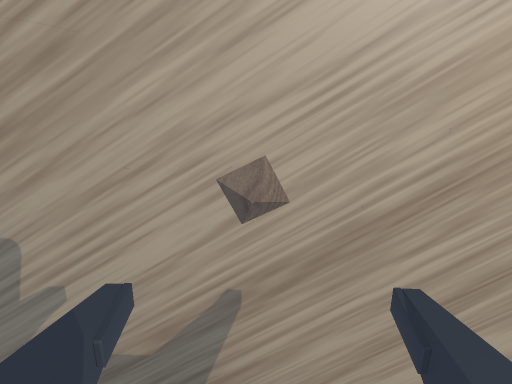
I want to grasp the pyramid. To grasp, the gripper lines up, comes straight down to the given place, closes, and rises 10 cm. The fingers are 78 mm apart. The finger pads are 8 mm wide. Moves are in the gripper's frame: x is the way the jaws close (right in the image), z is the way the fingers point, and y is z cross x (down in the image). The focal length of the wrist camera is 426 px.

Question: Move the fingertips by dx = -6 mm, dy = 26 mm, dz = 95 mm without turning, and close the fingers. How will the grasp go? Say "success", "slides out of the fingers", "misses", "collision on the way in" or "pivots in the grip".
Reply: misses

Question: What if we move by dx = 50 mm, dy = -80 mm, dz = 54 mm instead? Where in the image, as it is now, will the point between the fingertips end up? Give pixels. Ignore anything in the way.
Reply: (407, 16)

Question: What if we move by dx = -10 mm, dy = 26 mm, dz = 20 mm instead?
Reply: (232, 323)

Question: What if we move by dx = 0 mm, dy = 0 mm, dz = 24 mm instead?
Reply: (262, 256)

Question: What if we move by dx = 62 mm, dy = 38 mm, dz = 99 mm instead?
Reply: (375, 249)

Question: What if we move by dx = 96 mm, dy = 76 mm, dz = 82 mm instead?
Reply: (439, 328)

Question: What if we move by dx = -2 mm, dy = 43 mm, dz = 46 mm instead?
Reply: (256, 316)

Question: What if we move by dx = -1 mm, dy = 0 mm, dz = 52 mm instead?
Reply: (259, 222)

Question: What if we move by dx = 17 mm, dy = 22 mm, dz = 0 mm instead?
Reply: (313, 354)
